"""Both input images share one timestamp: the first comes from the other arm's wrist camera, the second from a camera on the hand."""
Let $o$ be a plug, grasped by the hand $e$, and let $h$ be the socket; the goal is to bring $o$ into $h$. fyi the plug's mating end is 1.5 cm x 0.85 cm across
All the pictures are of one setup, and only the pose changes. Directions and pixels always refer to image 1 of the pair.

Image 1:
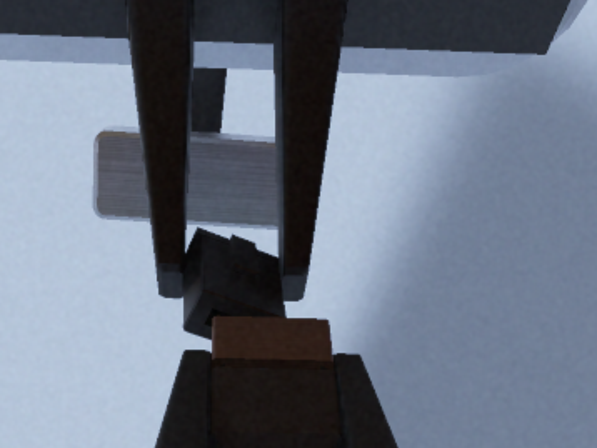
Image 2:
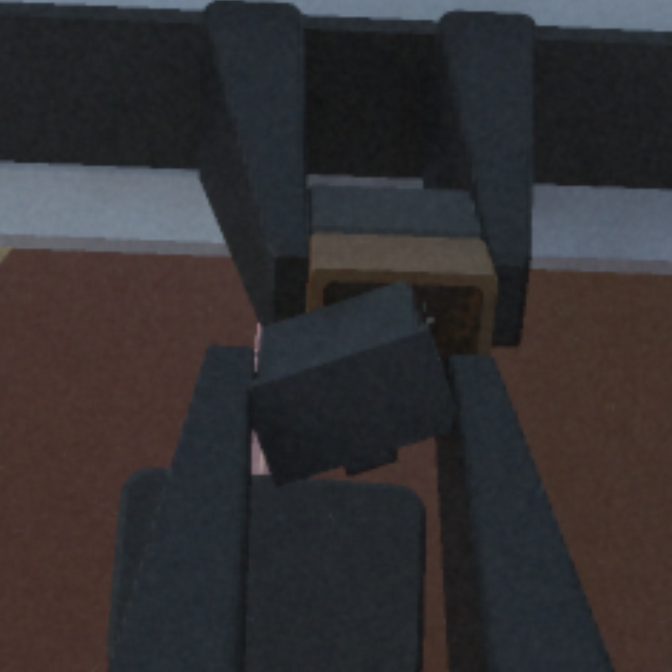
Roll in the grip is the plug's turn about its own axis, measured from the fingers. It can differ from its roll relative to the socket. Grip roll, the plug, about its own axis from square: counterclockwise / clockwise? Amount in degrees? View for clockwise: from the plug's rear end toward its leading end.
22 deg counterclockwise
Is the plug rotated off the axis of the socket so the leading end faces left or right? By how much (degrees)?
2 deg right
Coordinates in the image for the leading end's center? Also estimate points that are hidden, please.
(235, 325)
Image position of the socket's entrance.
(269, 344)

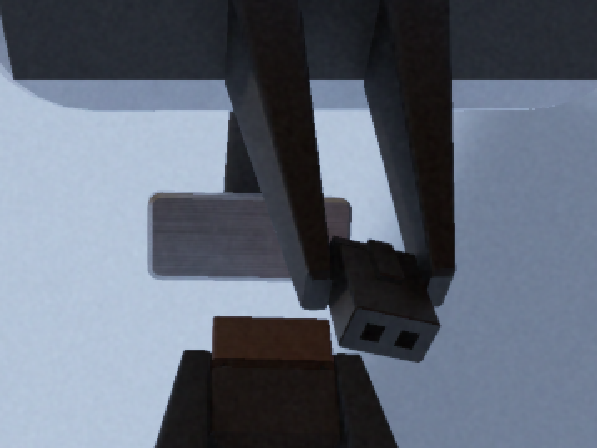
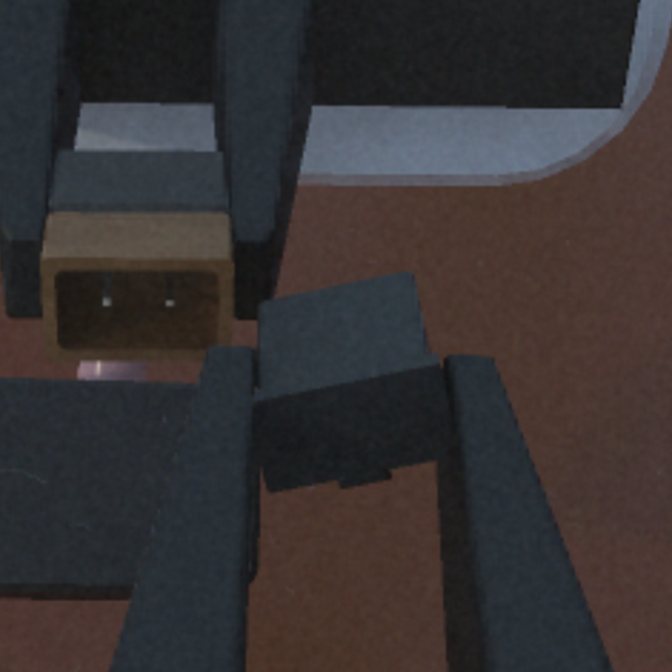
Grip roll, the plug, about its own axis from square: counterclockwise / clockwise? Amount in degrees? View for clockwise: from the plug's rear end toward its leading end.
16 deg counterclockwise
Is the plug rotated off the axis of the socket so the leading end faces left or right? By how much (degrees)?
5 deg right
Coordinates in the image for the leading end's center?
(389, 336)
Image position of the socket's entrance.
(269, 344)

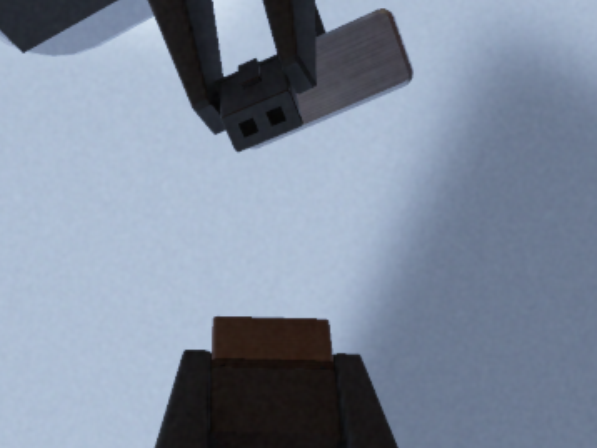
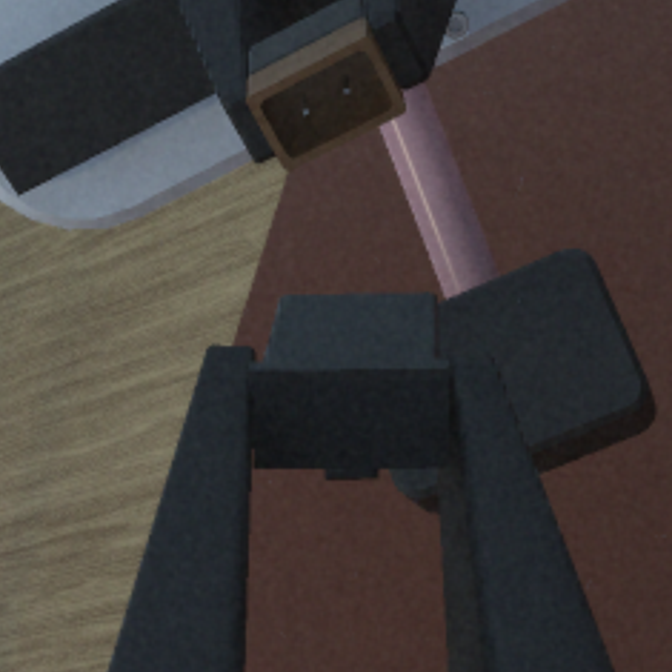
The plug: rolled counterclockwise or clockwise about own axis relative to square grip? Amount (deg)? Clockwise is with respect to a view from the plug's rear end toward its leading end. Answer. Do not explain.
5 deg counterclockwise
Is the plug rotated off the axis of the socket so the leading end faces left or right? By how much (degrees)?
2 deg right
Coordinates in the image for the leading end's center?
(262, 122)
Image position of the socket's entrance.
(269, 344)

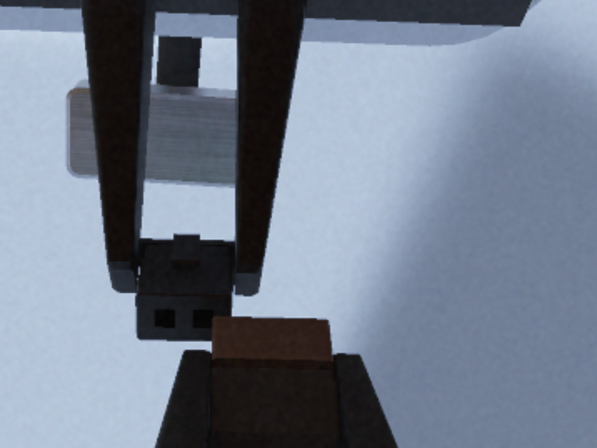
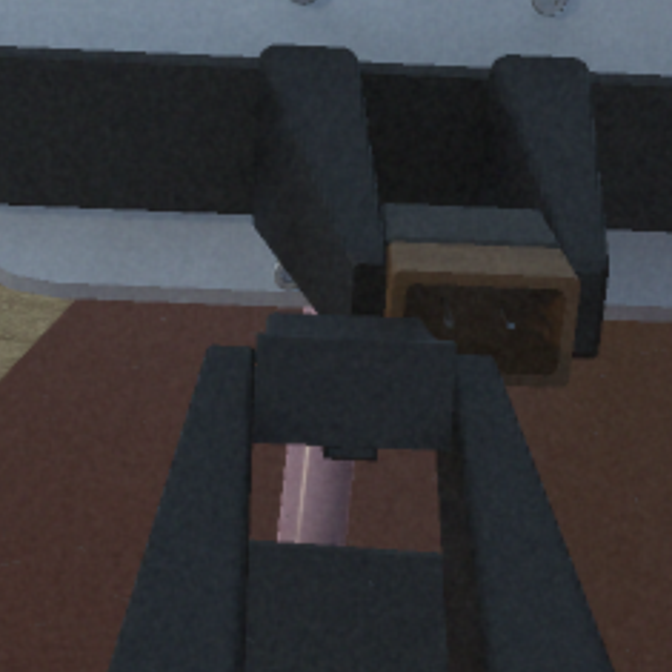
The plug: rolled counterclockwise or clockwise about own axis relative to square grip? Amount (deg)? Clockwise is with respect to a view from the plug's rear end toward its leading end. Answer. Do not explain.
0 deg
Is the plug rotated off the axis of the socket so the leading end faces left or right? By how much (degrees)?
1 deg right
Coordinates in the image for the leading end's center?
(183, 318)
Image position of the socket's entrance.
(269, 344)

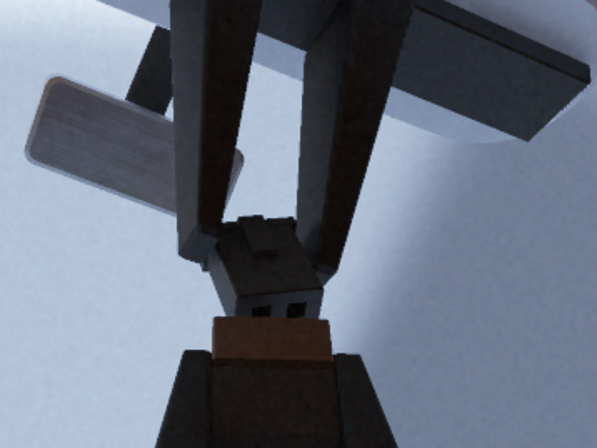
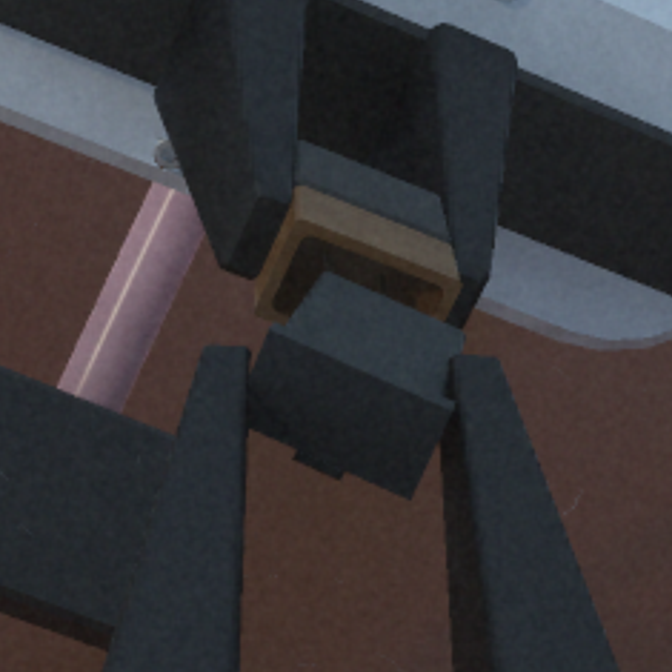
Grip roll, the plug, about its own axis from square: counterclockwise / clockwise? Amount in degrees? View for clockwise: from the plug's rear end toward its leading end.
18 deg clockwise
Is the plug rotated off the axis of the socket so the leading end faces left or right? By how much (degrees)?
15 deg right
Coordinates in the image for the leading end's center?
(278, 312)
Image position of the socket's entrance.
(269, 344)

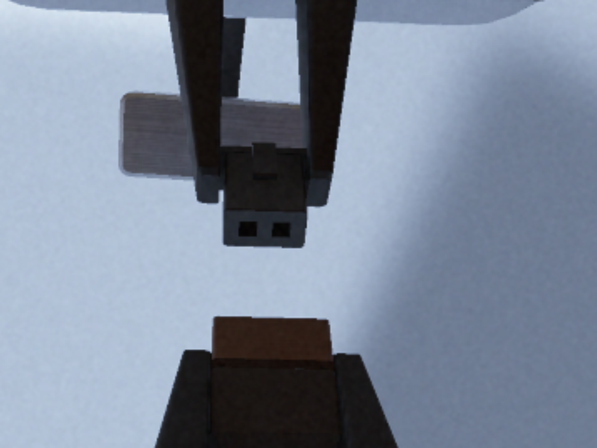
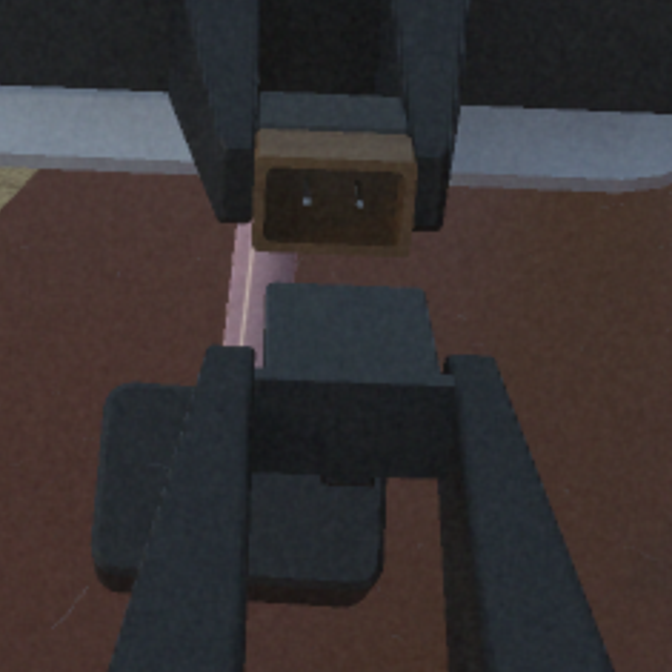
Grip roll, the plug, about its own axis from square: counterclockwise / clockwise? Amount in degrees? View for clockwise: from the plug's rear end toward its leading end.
0 deg
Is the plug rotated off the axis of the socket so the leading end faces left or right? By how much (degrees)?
0 deg
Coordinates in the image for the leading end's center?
(264, 229)
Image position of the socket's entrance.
(269, 344)
